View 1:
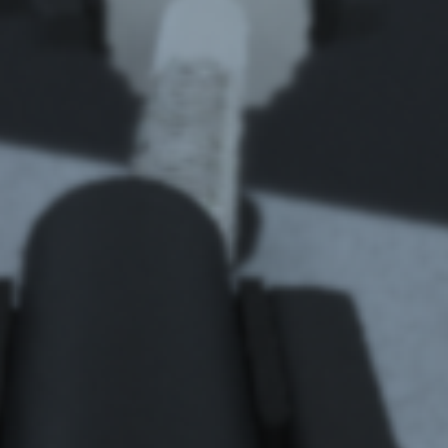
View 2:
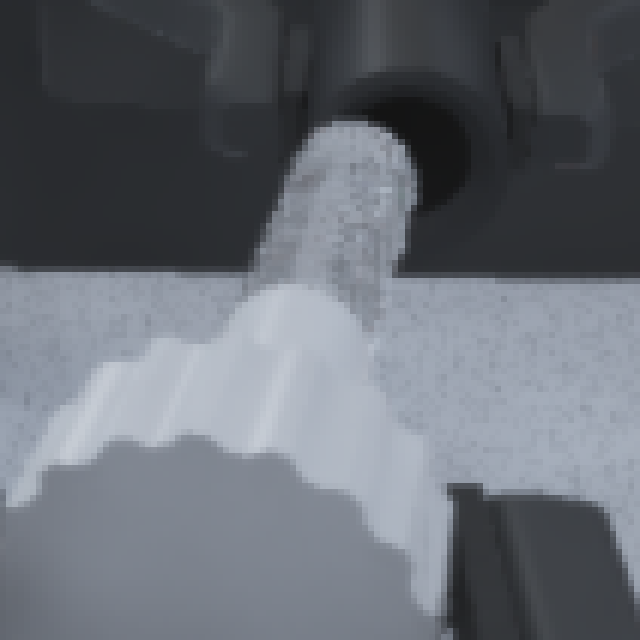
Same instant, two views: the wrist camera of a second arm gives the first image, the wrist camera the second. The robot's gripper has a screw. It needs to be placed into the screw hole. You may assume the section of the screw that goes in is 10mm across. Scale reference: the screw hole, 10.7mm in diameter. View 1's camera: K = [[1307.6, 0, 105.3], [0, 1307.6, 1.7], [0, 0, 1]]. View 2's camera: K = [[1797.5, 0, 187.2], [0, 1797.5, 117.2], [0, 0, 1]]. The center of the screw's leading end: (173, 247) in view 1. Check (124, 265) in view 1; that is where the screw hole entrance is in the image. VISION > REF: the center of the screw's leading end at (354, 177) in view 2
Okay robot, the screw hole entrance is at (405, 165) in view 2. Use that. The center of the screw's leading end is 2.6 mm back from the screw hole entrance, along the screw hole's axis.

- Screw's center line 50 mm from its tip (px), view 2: (228, 558)
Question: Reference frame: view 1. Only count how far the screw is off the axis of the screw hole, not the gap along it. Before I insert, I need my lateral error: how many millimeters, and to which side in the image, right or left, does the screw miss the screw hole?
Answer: 4.1 mm, right
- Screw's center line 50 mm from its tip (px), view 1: (206, 15)
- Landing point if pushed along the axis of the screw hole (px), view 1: (175, 265)
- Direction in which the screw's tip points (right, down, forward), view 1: [-0.13, 0.38, -0.92]
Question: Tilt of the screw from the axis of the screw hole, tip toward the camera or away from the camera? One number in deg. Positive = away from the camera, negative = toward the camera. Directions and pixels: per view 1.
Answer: -1
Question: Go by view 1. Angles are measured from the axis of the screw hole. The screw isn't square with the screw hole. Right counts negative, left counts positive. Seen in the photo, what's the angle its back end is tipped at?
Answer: -7°
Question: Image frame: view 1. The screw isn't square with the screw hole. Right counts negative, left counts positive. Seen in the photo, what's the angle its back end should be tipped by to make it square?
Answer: 7°
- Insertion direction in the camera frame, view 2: [0.09, -0.39, 0.92]
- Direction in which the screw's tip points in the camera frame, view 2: [0.22, -0.38, 0.90]
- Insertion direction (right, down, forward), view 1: [0.00, 0.38, -0.92]
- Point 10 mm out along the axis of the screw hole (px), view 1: (123, 201)
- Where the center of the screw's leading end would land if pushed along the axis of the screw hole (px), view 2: (354, 163)
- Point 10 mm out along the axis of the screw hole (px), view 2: (408, 220)
